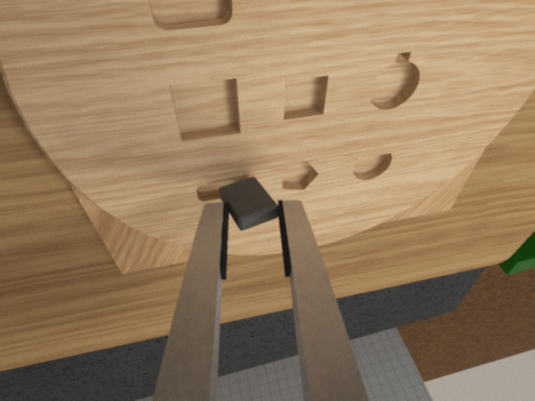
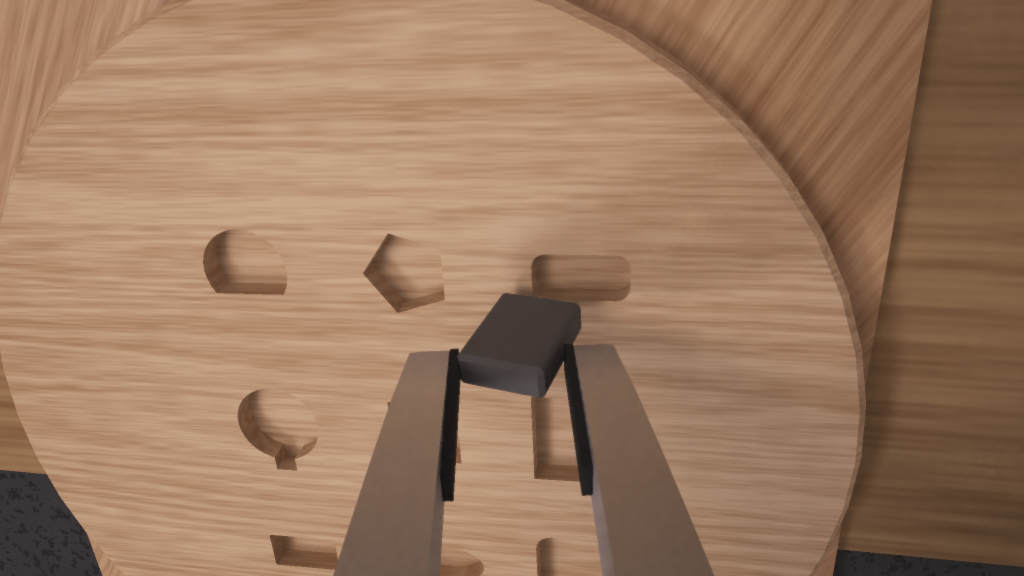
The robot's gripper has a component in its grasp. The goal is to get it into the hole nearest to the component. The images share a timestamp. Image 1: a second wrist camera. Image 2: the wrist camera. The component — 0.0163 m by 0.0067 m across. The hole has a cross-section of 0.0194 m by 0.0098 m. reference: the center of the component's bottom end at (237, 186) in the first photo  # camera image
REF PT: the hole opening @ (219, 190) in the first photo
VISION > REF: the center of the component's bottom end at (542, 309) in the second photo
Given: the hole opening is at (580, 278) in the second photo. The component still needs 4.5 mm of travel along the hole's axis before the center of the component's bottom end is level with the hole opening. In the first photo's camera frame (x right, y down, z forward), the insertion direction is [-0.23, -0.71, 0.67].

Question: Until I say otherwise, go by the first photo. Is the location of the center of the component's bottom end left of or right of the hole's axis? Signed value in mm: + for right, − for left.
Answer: 7.5
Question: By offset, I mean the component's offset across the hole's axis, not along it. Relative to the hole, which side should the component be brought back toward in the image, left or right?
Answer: Left
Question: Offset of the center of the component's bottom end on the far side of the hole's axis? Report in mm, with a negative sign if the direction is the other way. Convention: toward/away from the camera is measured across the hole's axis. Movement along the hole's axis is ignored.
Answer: -4.4
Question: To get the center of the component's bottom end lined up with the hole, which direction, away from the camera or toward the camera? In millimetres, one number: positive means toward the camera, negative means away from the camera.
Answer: -4.4
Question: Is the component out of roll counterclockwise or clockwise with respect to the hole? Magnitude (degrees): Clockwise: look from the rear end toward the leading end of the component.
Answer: 0°
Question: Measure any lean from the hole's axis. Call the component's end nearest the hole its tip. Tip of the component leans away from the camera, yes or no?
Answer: Yes
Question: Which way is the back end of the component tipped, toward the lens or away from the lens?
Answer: Toward the lens
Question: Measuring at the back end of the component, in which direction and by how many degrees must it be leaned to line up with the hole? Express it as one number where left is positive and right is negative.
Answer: +14°
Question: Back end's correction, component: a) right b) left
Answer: b
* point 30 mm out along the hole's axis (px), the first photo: (230, 246)
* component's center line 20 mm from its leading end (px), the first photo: (257, 215)
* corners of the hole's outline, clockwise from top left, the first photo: (195, 186), (241, 178), (242, 194), (198, 202)
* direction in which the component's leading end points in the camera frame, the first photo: [-0.44, -0.57, 0.70]
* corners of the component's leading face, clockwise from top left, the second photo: (507, 294), (577, 304), (578, 325), (509, 314)
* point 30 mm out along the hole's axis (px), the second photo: (566, 353)
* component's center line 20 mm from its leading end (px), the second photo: (503, 370)
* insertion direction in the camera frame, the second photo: [0.16, -0.42, 0.89]
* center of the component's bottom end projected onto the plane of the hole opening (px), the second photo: (545, 299)
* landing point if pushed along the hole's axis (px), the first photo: (235, 179)
